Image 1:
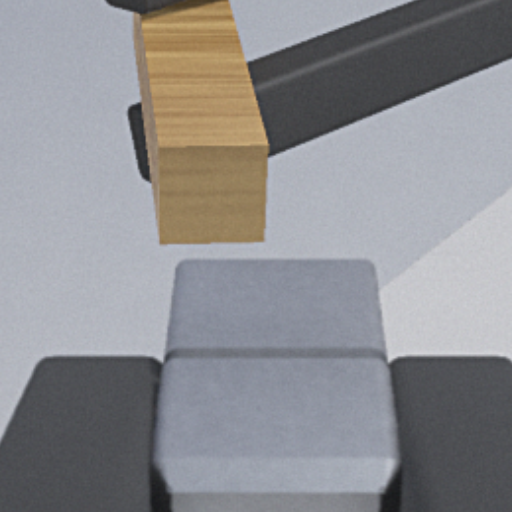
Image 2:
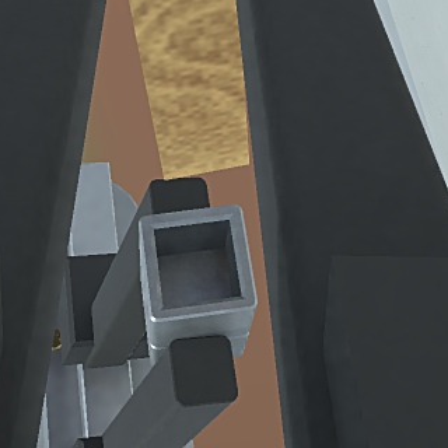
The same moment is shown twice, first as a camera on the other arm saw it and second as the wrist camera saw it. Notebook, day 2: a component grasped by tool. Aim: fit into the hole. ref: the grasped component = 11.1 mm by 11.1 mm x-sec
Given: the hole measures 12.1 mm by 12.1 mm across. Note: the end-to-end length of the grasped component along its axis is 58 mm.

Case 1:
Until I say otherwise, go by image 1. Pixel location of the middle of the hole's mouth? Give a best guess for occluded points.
(275, 346)
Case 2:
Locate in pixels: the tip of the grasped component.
(213, 195)
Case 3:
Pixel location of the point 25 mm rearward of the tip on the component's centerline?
(194, 97)
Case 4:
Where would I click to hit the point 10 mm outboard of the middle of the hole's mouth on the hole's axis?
(275, 295)
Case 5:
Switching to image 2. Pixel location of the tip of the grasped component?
(199, 134)
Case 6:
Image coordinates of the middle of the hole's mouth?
(197, 260)
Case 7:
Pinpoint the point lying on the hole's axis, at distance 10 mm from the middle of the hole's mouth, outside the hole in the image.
(199, 240)
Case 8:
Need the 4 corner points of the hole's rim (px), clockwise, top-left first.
(153, 227), (229, 218), (242, 295), (163, 305)
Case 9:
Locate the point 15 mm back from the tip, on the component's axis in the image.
(191, 73)
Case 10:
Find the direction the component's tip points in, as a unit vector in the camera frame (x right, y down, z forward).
[0.07, 0.62, 0.78]
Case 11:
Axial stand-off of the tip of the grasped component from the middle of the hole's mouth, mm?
34 mm
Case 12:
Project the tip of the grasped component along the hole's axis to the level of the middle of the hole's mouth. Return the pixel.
(192, 220)
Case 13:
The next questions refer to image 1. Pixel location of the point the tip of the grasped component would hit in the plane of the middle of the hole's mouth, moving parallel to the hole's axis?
(199, 348)
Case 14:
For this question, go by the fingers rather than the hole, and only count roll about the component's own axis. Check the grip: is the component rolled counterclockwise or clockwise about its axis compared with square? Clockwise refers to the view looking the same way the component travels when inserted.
Counterclockwise
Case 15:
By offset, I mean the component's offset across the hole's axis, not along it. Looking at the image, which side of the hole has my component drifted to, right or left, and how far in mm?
Left, 6 mm
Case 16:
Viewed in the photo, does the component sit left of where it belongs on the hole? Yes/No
Yes
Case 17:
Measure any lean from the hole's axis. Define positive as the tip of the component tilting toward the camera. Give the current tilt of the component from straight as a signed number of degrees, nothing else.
-4
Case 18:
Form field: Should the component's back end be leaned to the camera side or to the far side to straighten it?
The back end should be leaned 4° to the far side.
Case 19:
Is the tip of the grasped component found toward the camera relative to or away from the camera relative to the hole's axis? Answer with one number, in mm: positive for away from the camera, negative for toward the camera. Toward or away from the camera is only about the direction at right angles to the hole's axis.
+1
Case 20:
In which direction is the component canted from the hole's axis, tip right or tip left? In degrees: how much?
7 deg right
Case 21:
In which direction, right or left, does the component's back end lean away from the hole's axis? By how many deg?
7 deg left
